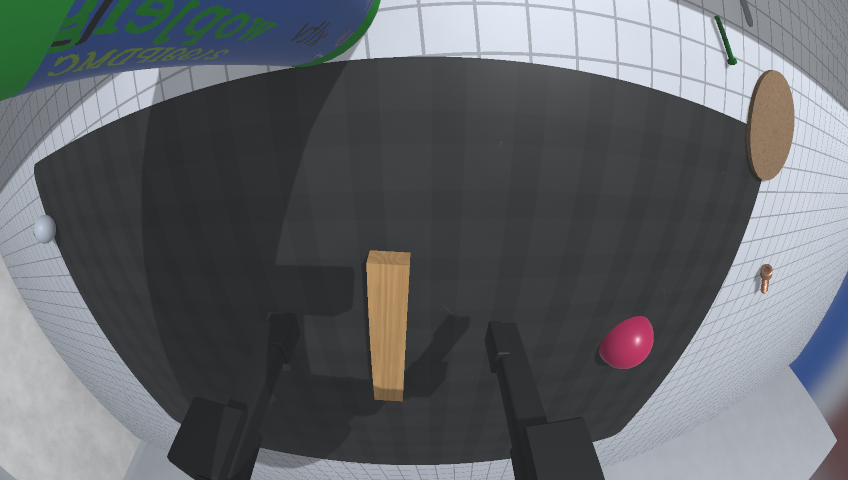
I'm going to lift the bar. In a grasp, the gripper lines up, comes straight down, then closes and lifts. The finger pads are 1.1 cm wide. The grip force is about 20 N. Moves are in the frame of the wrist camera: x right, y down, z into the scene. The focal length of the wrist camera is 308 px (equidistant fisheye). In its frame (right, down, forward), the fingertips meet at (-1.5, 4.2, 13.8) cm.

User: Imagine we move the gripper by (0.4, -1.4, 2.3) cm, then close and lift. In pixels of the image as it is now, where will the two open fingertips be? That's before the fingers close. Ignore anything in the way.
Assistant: (320, 287) and (486, 292)

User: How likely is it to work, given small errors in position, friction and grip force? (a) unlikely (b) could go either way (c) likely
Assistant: b

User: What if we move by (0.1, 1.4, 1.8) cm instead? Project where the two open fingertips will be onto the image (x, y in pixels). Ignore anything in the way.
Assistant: (314, 339) and (480, 345)

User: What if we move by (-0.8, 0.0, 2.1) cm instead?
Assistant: (298, 313) and (463, 320)

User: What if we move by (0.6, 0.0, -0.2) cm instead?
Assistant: (307, 325) and (498, 331)

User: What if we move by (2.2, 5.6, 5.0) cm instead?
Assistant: (365, 385) and (499, 386)
